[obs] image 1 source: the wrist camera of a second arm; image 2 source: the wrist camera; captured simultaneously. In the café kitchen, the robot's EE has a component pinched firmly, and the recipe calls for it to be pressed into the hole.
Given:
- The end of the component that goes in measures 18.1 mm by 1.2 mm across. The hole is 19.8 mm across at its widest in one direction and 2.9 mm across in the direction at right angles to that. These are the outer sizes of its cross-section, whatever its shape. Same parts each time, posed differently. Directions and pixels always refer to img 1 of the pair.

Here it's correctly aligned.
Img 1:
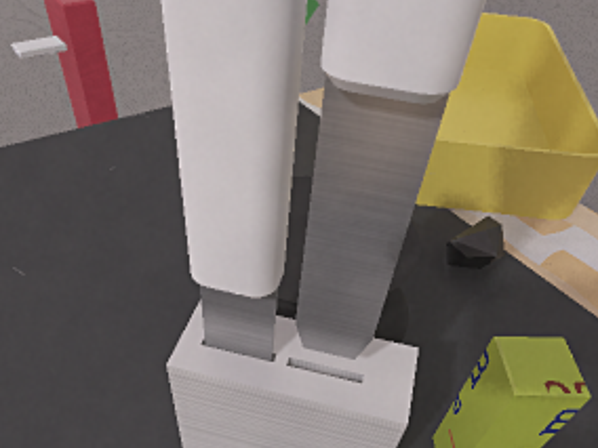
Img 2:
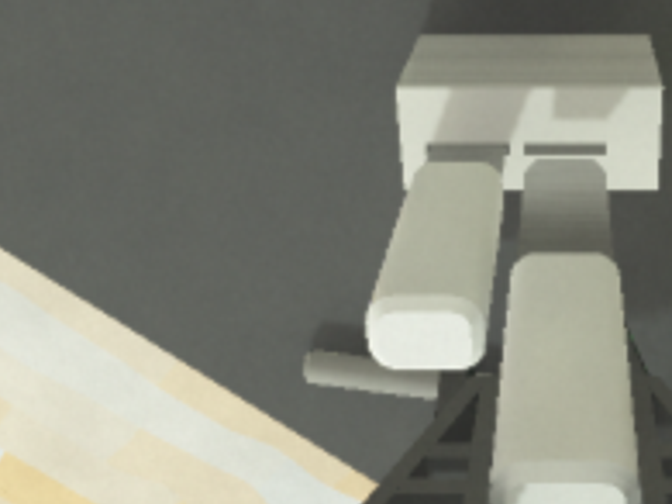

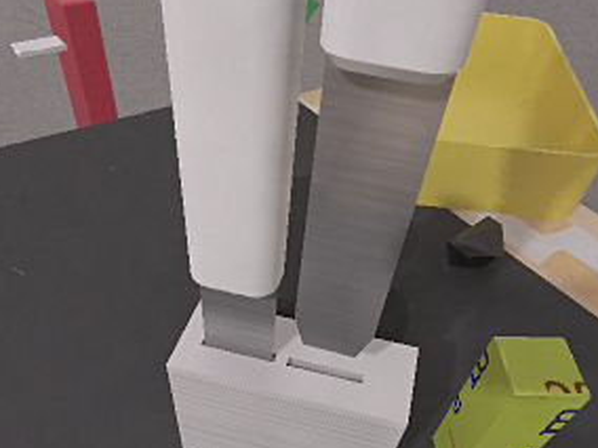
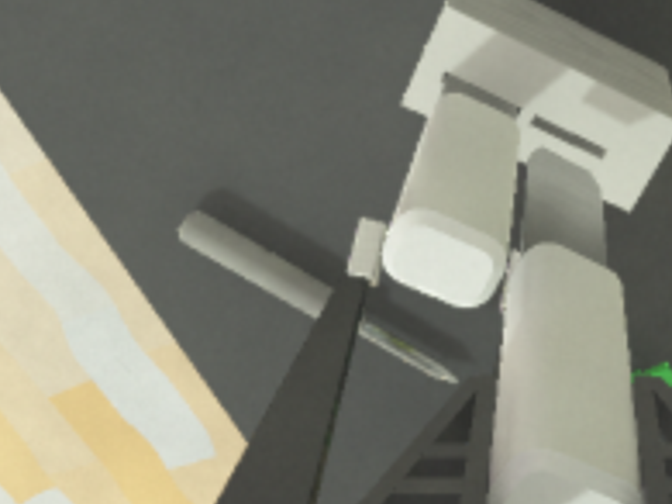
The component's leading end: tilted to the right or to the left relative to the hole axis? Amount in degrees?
0 degrees
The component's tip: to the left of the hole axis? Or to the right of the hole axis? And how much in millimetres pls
0.1 mm left
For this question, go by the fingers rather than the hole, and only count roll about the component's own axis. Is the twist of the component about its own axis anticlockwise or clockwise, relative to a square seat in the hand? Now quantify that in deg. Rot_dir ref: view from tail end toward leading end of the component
29 degrees clockwise
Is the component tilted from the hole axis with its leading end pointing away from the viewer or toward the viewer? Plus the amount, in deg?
0 degrees

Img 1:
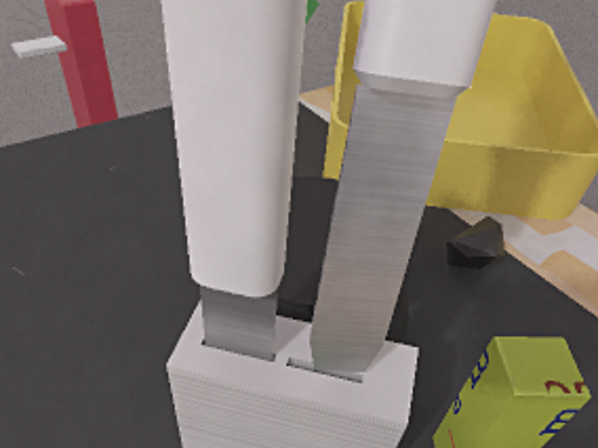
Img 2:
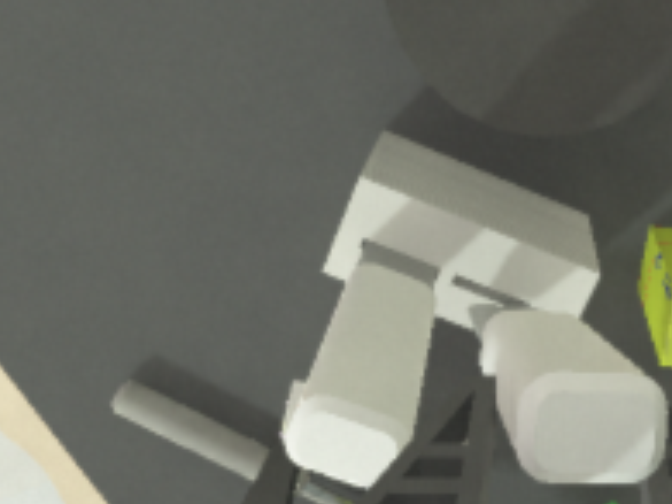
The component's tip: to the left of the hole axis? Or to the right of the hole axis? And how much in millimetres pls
3.5 mm right
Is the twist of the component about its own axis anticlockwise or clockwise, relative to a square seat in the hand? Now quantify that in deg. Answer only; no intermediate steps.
4 degrees clockwise
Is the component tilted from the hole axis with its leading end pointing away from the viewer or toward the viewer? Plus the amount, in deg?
18 degrees toward

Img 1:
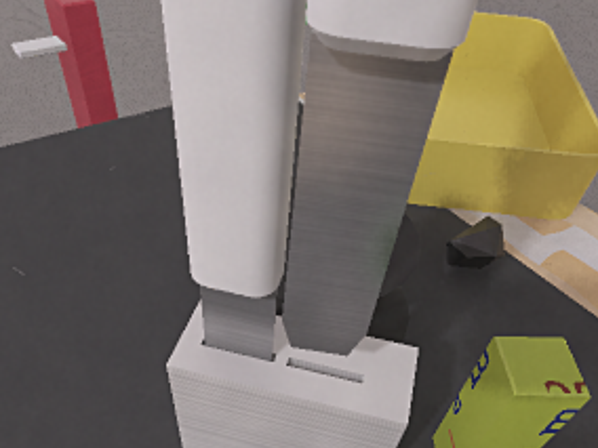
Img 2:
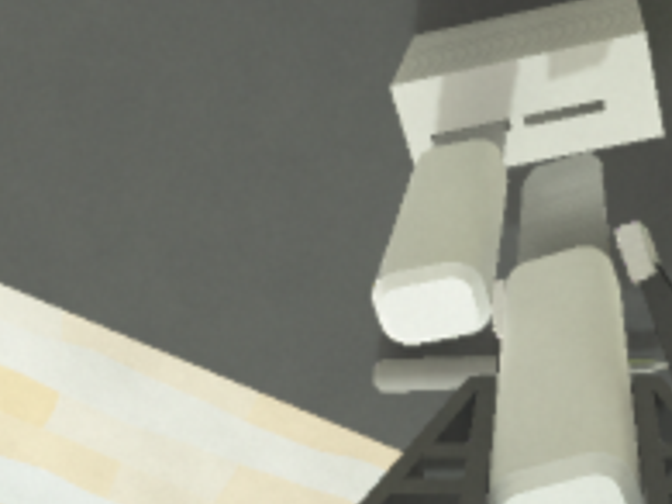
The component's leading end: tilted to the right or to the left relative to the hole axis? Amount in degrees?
0 degrees
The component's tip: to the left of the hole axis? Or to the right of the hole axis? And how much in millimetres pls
2.3 mm left
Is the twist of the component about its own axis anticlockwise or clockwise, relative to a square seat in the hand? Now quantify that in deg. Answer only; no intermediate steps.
18 degrees anticlockwise
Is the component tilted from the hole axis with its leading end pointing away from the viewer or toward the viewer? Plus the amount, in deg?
0 degrees
